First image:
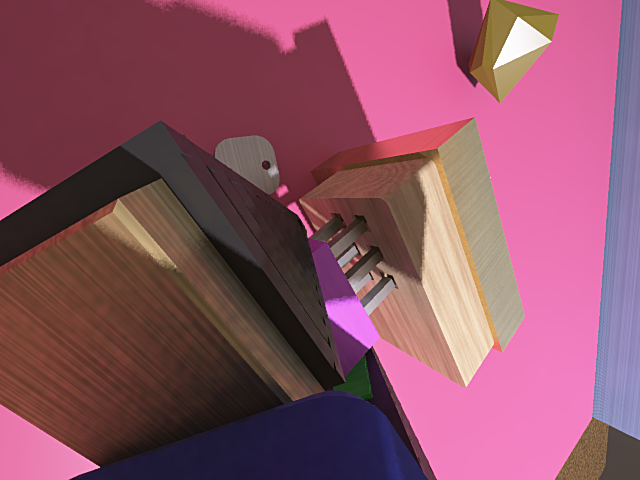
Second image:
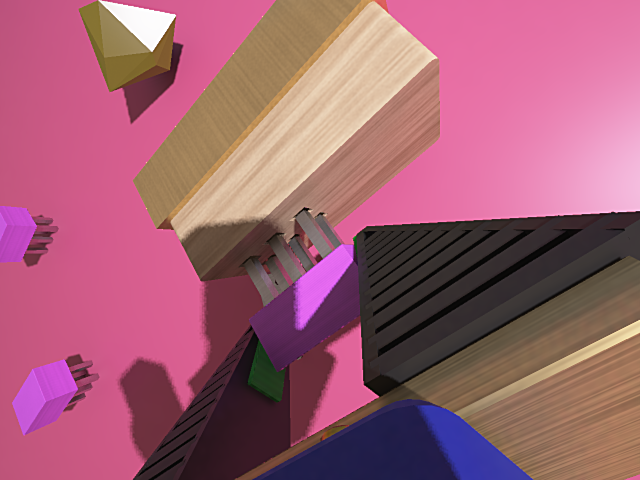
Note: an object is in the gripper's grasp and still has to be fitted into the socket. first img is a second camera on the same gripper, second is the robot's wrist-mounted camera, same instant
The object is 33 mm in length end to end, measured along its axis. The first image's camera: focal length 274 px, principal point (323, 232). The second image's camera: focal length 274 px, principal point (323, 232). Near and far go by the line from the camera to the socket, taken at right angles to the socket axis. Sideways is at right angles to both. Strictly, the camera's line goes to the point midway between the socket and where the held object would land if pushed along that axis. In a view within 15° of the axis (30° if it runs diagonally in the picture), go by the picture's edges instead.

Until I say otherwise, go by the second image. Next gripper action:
It's lined up and straight, so guide it straight in.
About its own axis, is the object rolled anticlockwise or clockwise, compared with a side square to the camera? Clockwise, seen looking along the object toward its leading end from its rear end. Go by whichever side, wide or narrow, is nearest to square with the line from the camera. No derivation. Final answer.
anticlockwise
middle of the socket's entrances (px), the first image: (363, 250)
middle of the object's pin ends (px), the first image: (364, 251)
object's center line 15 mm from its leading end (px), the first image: (333, 279)
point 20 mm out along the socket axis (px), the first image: (322, 288)
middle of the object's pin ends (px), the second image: (285, 239)
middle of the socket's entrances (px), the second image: (284, 239)
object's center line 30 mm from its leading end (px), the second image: (335, 316)
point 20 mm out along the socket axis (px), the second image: (317, 289)
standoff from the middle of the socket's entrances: 0 mm
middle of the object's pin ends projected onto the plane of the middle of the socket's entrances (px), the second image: (284, 238)
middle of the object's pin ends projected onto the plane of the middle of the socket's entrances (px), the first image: (364, 251)
